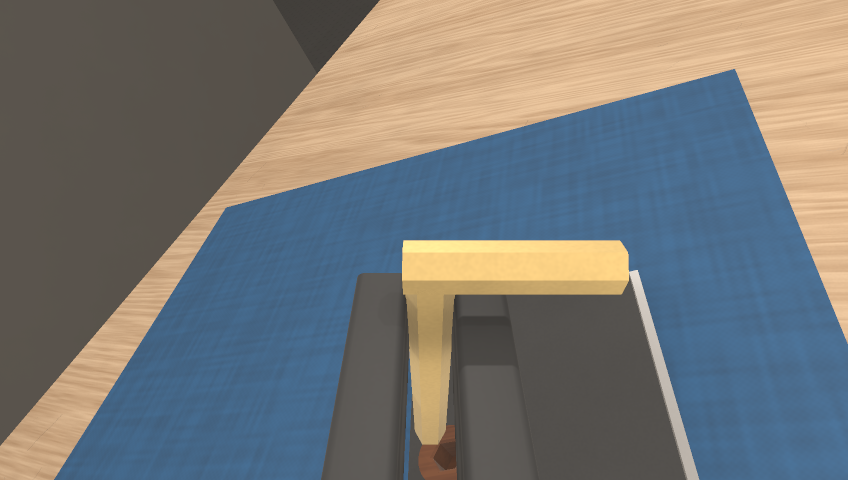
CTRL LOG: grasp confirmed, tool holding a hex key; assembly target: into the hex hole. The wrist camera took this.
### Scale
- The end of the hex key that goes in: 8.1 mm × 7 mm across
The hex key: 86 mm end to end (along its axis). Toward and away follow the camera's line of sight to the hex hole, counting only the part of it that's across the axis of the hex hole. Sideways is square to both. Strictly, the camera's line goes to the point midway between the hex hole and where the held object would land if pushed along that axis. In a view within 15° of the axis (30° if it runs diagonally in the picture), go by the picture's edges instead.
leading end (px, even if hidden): x=430, y=431
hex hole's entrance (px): x=446, y=455
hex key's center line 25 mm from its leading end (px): x=430, y=398
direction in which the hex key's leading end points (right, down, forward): [0.00, 0.58, 0.82]
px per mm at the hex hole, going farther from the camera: 3.2
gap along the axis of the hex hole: 10.7 mm
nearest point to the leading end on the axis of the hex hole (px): x=430, y=438
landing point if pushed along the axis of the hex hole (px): x=446, y=447
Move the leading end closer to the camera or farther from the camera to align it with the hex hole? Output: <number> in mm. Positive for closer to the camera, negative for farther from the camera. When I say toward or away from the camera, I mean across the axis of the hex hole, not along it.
1.6
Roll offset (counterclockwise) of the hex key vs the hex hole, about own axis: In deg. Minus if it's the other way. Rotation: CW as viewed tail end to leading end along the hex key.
-1
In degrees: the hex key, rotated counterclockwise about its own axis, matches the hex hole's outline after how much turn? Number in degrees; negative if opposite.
1
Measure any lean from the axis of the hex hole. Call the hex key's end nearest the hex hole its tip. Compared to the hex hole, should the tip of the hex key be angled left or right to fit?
Right.
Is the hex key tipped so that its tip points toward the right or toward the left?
Its tip points toward the left.
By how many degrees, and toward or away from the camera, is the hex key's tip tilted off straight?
23 degrees, away from the camera.
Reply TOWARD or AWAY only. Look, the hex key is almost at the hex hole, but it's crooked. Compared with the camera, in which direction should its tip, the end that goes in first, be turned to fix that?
TOWARD
